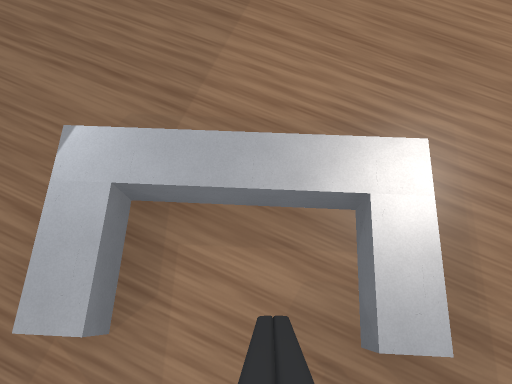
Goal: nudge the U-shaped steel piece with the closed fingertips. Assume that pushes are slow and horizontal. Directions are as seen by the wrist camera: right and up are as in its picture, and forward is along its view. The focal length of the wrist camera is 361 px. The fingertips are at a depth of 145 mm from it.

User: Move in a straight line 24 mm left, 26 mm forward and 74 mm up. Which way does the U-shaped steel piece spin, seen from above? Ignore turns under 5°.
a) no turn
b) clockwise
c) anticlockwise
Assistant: a
